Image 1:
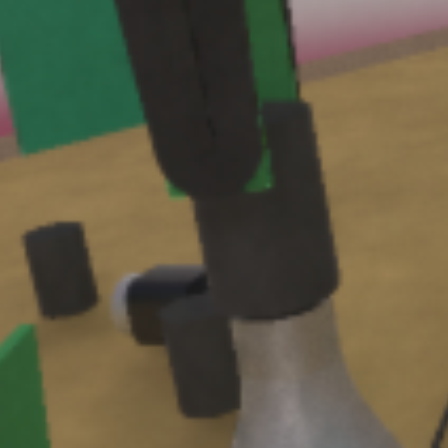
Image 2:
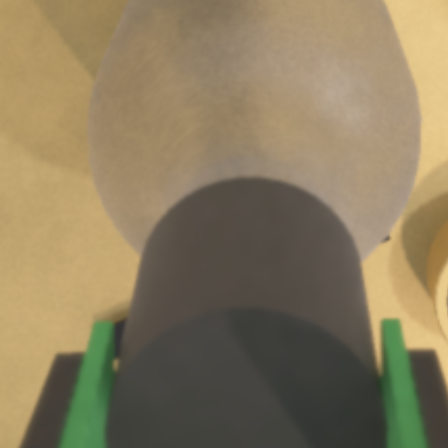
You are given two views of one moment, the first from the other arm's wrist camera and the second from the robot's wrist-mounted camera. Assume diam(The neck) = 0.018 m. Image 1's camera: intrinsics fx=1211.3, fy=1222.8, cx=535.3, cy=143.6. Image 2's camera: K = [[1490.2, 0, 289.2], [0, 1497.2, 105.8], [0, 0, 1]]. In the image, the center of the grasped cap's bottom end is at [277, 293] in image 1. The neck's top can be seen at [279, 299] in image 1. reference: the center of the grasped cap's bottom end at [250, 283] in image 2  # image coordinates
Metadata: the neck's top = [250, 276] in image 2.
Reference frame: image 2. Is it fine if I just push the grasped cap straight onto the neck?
Yes. It's lined up and straight, so guide it straight on.
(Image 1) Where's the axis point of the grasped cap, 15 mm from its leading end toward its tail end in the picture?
[262, 211]
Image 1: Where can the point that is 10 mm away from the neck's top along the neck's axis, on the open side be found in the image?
[269, 245]
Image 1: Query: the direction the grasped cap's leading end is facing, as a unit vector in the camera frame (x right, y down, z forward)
[0.12, 0.96, 0.25]
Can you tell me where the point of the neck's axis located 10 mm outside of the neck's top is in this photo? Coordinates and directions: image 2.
[249, 317]
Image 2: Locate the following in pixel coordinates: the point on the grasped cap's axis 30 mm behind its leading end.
[246, 428]
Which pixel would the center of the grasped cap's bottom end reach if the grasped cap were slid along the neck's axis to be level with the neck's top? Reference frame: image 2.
[250, 278]
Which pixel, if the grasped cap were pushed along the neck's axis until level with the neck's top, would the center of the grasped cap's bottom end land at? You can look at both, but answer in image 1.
[278, 299]
